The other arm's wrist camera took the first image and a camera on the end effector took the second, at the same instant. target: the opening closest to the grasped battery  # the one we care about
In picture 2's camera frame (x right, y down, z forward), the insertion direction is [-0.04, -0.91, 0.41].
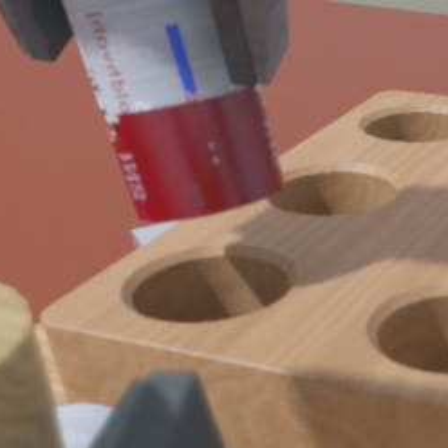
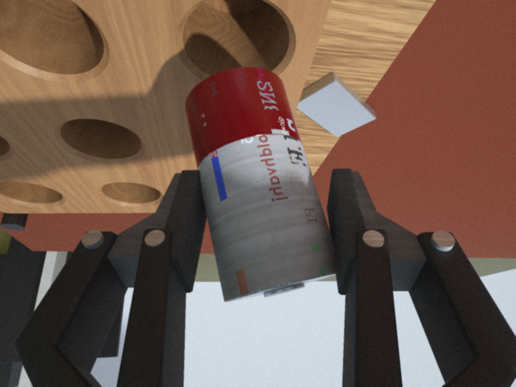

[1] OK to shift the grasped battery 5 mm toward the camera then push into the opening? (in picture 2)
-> No. Swing the grasped battery's tail end 11° left and 5° toward the camera, pivoting on its tip. Then make that move, and guide it straight in.
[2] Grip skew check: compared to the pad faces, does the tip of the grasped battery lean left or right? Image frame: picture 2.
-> left
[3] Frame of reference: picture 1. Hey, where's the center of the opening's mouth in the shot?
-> (210, 281)
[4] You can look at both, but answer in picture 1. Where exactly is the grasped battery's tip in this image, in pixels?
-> (213, 200)
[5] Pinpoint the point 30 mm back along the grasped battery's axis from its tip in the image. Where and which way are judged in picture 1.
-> (169, 59)
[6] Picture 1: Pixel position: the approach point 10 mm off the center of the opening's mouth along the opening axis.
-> (203, 240)
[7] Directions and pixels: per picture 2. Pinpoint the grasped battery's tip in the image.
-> (235, 100)
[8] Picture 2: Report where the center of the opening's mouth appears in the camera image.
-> (236, 48)
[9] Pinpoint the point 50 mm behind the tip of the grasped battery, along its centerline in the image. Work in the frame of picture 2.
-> (273, 248)
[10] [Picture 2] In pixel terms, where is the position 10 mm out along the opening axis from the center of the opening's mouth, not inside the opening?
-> (237, 71)
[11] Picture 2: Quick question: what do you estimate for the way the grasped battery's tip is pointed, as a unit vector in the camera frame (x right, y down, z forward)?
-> [-0.24, -0.92, 0.30]
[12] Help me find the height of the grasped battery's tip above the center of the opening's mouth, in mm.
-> 17 mm
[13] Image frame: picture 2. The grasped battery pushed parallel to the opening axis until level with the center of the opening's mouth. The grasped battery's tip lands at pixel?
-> (234, 60)
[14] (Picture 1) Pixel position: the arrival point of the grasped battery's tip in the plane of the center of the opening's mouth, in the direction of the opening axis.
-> (225, 271)
